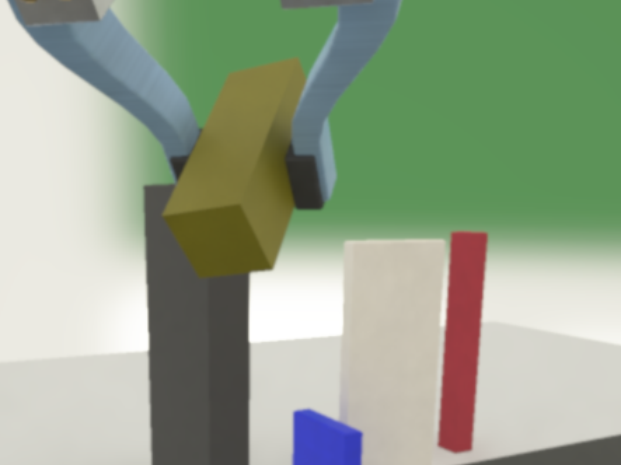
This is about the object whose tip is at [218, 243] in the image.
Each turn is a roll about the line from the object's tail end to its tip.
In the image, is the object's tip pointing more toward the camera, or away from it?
toward

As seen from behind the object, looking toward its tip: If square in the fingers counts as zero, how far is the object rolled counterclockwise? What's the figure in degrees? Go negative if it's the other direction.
-11
